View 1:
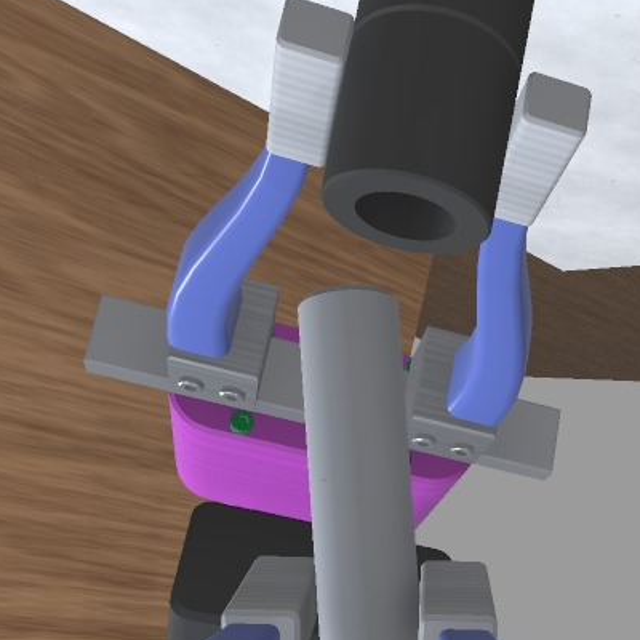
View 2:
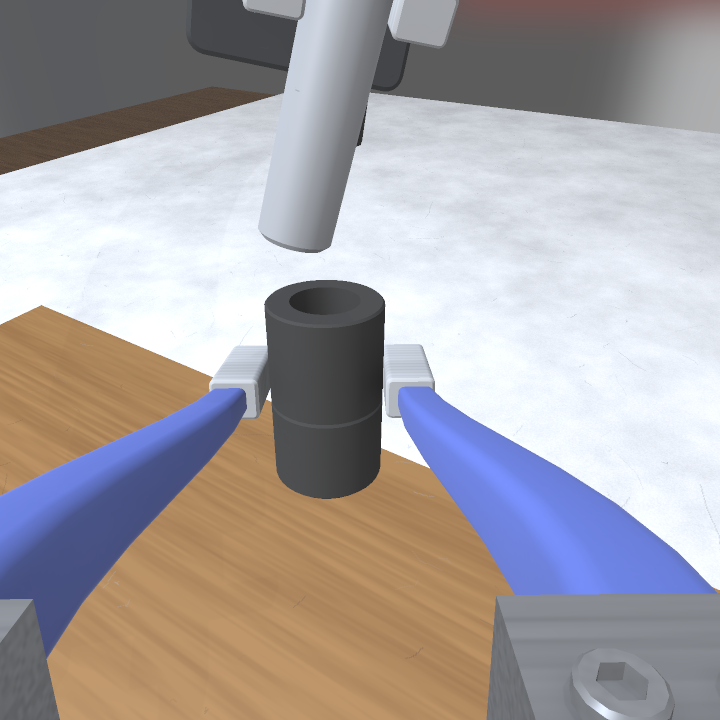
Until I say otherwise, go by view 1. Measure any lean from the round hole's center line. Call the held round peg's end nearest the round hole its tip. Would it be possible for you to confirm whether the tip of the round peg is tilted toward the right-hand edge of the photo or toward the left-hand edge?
It is tilted toward the left-hand edge.
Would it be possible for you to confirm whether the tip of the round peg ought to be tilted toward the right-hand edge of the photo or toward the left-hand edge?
It ought to be tilted toward the right-hand edge.
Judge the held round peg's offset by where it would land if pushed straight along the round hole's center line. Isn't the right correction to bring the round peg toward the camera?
Yes
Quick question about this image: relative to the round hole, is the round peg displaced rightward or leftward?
It's displaced leftward.
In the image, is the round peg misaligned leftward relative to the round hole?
Yes
